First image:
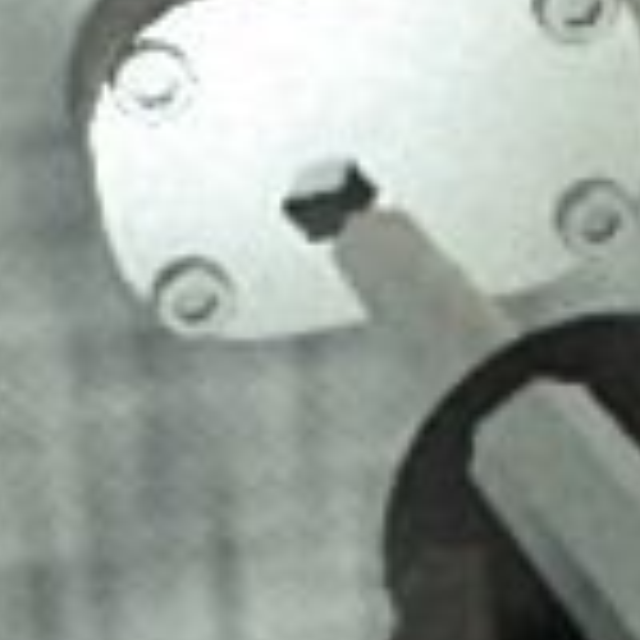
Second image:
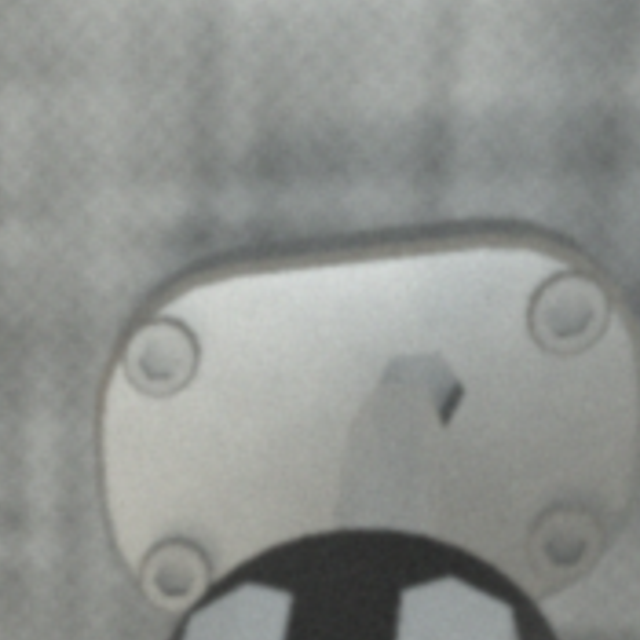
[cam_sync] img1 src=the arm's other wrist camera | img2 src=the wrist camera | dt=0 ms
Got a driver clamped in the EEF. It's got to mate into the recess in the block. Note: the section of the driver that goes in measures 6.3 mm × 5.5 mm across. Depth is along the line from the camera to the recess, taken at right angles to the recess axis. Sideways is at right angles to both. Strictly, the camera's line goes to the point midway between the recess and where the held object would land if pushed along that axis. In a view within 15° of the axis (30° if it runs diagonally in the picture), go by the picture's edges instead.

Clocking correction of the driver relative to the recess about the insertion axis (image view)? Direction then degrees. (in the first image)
CCW 9 deg
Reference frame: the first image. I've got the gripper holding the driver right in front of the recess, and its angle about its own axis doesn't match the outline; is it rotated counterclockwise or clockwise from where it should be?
It's rotated 9° clockwise from where it should be.
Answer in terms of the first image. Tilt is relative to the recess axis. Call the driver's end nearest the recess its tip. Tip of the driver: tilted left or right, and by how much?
Left by 5°
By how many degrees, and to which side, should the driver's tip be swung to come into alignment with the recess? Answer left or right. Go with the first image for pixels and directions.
5 degrees, right
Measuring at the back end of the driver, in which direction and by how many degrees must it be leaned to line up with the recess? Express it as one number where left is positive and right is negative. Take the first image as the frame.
+5°
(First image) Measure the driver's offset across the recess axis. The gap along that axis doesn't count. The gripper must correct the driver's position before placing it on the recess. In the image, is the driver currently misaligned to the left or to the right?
To the right
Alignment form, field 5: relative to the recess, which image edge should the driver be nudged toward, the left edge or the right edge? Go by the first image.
Left edge
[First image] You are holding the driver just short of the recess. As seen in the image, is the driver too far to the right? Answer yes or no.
Yes
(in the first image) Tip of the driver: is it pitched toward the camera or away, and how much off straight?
Away, 7°
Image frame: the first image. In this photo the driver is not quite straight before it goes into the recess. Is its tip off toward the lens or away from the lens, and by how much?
Away from the lens, 7°
